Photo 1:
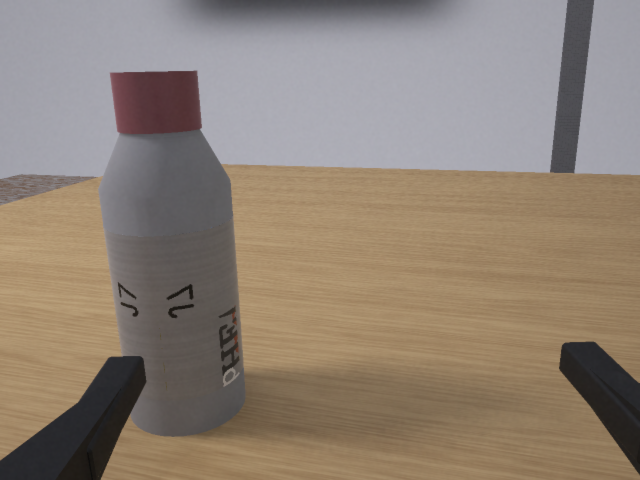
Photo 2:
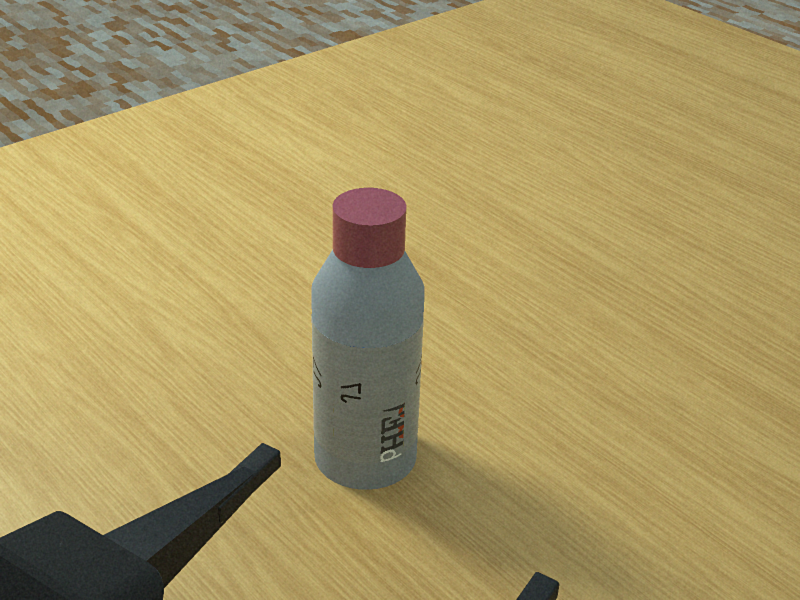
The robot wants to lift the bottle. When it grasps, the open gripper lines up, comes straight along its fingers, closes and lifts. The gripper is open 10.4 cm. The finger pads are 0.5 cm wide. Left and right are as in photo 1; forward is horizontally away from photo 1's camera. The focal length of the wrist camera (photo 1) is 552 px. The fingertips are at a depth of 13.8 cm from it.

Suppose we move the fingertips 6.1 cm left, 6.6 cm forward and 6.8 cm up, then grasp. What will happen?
It's held firmly, and lifts cleanly.

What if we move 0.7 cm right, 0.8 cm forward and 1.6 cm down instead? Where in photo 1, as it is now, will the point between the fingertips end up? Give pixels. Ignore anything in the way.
(379, 399)

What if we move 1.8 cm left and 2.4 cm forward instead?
(287, 322)
